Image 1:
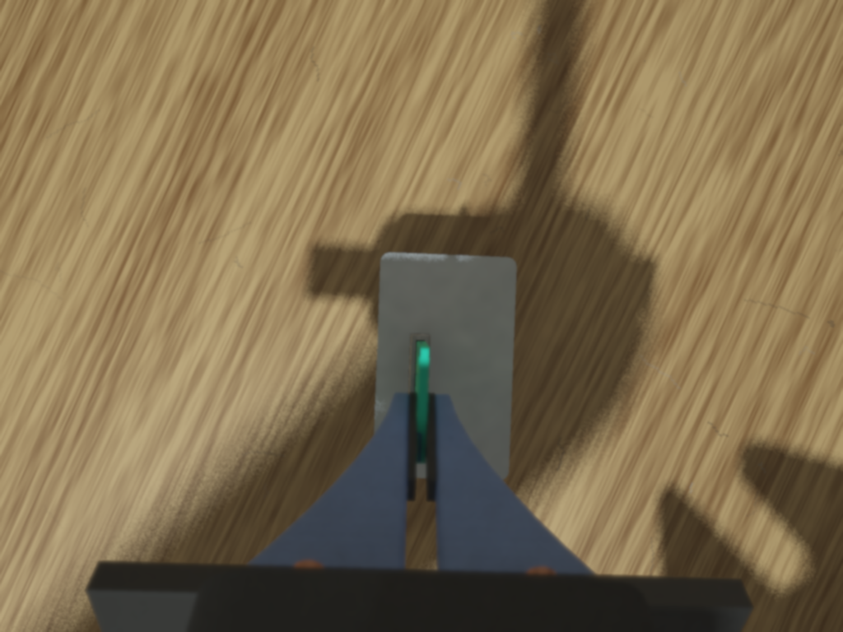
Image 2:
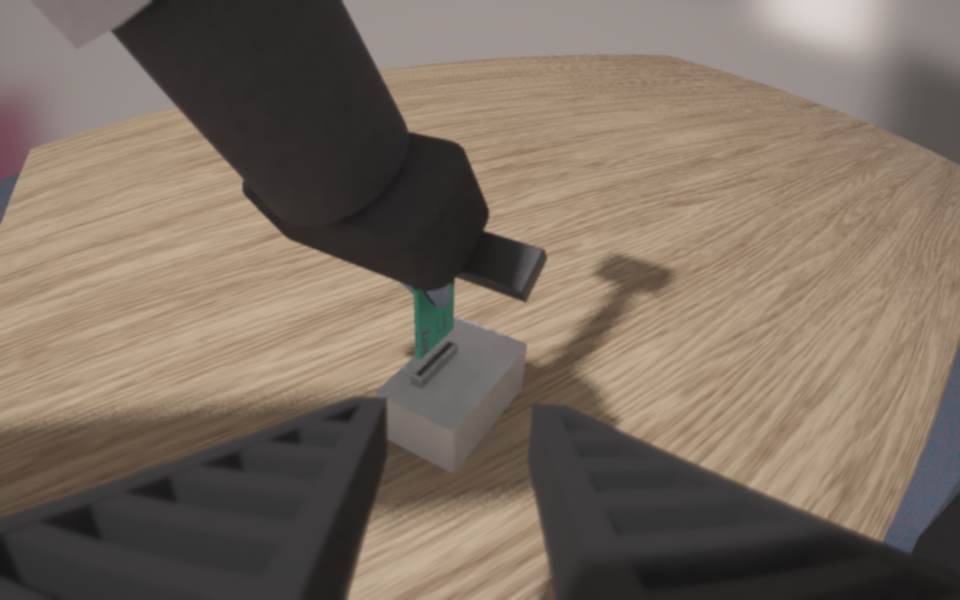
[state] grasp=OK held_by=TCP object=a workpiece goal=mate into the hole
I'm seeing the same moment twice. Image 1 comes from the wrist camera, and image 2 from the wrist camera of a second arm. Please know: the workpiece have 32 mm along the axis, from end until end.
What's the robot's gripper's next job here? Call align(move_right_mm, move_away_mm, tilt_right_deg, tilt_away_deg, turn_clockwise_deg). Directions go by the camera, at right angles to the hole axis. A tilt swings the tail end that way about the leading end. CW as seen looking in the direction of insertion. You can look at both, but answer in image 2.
align(0.0, 0.0, 0, 0, 0)
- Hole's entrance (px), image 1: [418, 385]
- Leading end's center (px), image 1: [419, 388]
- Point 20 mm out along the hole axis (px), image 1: [420, 394]
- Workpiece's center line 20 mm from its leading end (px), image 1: [421, 398]
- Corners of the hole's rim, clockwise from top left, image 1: [415, 339], [425, 339], [421, 431], [412, 430]
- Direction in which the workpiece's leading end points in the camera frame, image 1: [-0.02, 0.00, 1.00]
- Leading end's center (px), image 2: [435, 343]
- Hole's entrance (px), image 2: [435, 358]
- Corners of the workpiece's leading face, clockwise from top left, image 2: [415, 358], [449, 327], [453, 329], [419, 360]
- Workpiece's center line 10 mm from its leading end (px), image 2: [435, 323]
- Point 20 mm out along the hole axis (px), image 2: [435, 319]
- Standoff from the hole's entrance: 7.9 mm
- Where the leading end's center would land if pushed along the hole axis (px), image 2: [435, 358]
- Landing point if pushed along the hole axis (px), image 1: [418, 385]
